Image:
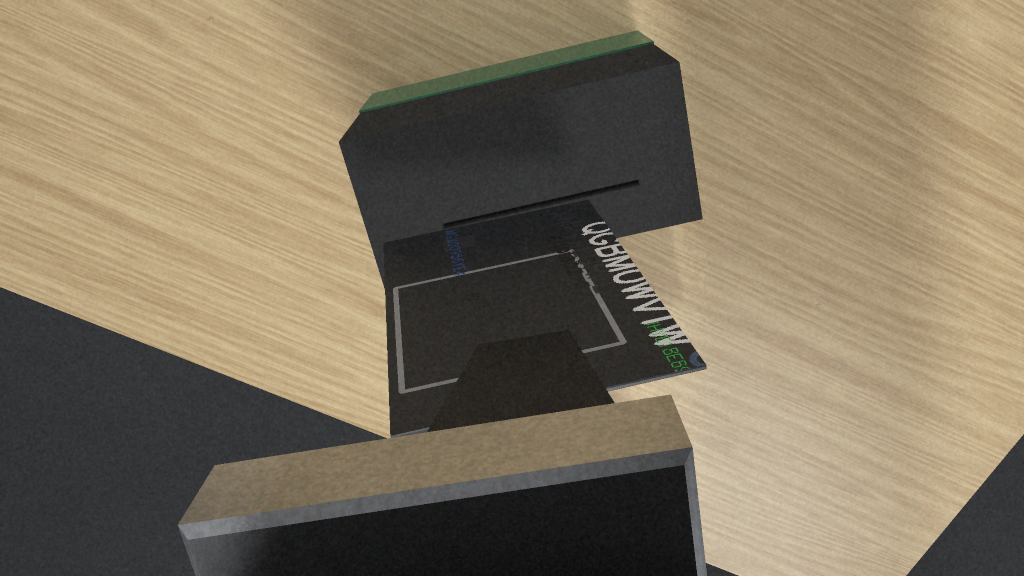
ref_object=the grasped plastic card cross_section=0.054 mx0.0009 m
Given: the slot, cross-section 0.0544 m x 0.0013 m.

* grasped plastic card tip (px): (487, 222)
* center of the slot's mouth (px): (540, 204)
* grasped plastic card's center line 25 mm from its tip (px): (500, 260)
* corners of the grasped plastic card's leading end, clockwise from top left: (388, 241), (583, 200), (583, 203), (389, 244)
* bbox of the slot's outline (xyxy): [446, 180, 635, 227]
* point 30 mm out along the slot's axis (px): (546, 241)
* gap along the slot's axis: 13 mm
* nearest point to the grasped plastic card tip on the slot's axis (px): (542, 219)
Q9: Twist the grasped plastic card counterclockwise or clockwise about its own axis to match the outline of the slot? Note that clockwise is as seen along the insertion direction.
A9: counterclockwise
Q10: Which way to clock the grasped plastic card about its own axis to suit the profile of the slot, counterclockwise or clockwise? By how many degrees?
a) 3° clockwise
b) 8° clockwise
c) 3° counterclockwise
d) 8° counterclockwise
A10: c
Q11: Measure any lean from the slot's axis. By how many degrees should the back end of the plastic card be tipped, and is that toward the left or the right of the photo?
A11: 7°, toward the left.
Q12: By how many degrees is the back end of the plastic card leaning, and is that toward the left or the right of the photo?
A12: 7°, toward the right.
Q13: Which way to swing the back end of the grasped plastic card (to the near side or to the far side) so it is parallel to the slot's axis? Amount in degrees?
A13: near side, 3°
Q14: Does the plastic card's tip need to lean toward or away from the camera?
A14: It needs to lean away from the camera.
